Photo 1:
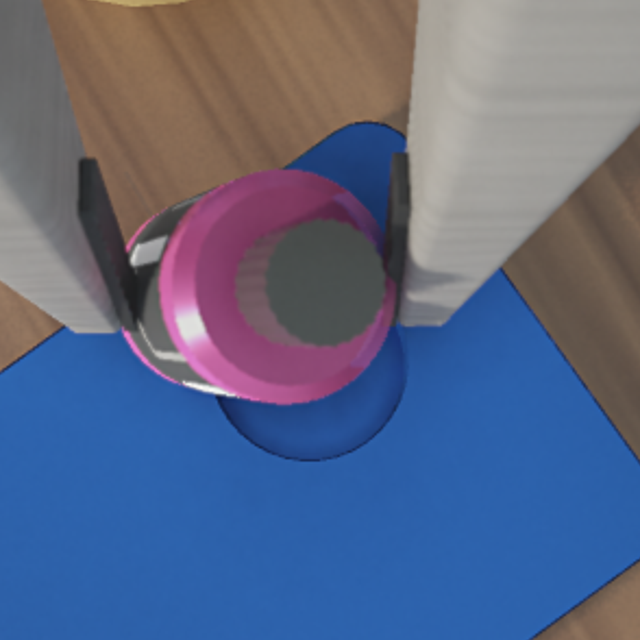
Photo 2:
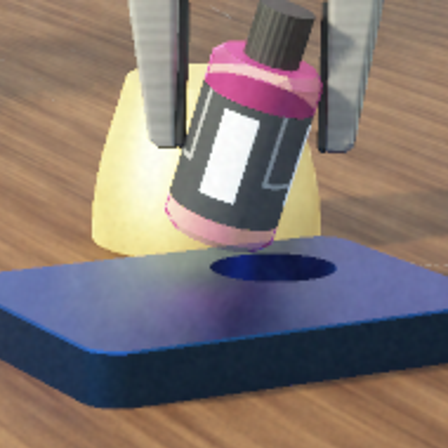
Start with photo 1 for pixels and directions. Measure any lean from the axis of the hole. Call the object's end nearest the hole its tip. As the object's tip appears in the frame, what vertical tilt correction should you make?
Tip tilted down

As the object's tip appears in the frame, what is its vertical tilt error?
Tip tilted up

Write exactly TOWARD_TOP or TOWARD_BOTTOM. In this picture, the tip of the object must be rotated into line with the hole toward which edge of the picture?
TOWARD_BOTTOM

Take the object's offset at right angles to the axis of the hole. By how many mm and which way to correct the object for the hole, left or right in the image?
13.9 mm right

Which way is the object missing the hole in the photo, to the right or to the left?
It's missing it to the left.

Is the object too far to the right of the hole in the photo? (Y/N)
N

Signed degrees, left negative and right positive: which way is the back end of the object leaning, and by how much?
+17°

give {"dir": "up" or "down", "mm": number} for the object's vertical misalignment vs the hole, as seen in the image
{"dir": "up", "mm": 8.8}
